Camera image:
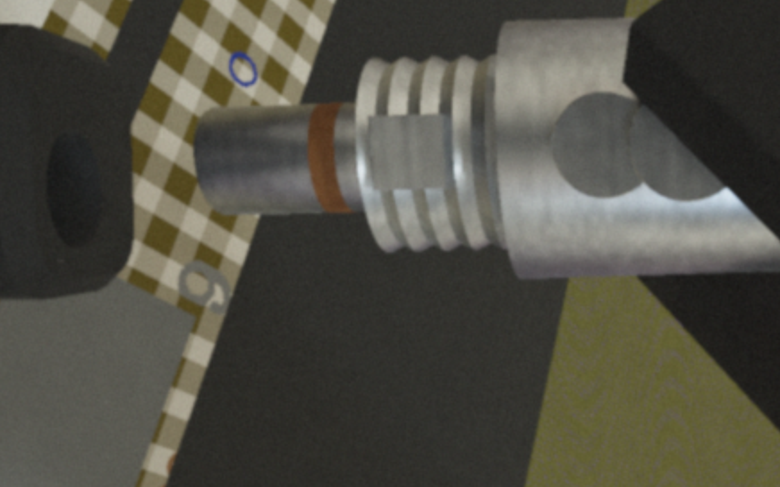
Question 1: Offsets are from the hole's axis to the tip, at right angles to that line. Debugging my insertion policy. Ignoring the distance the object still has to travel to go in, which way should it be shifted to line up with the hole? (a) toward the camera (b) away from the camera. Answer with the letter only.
a

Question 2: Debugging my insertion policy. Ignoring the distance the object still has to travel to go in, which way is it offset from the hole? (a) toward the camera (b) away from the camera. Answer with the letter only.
b

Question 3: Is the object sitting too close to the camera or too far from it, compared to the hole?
Too far

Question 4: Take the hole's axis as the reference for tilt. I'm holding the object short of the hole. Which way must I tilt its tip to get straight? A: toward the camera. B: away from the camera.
A

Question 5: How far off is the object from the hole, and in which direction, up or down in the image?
2.7 mm up

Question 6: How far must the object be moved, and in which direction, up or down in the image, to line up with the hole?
2.7 mm down

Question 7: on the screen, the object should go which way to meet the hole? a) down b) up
a

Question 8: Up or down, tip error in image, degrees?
Down 3°

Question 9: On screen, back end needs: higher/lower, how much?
Lower, 3°

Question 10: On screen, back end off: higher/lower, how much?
Higher, 3°
